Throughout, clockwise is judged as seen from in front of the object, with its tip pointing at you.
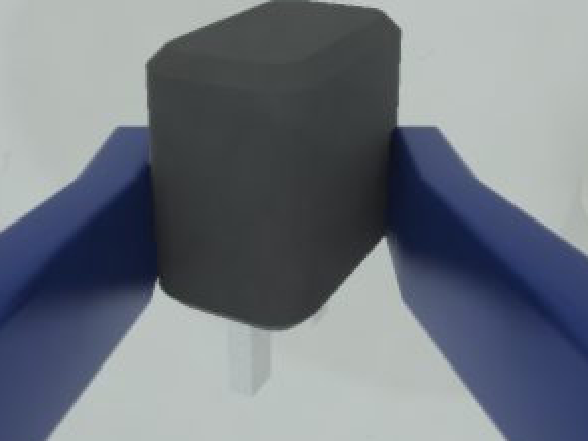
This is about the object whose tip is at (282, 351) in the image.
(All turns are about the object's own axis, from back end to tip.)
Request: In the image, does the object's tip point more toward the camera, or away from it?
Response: Away

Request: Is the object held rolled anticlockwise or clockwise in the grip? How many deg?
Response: 28 degrees anticlockwise
